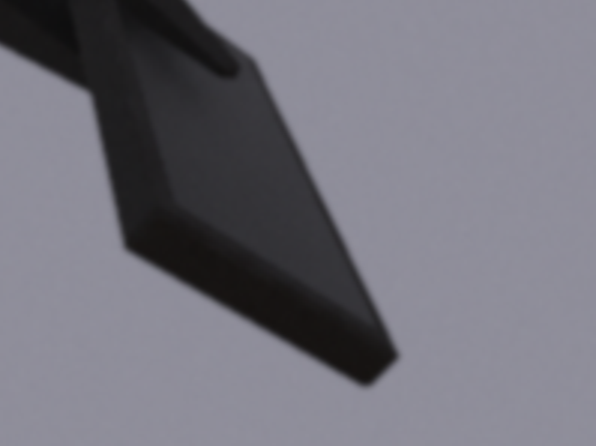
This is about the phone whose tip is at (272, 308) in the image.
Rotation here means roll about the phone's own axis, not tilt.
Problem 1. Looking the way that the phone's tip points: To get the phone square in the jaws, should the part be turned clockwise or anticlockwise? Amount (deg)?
15 degrees clockwise
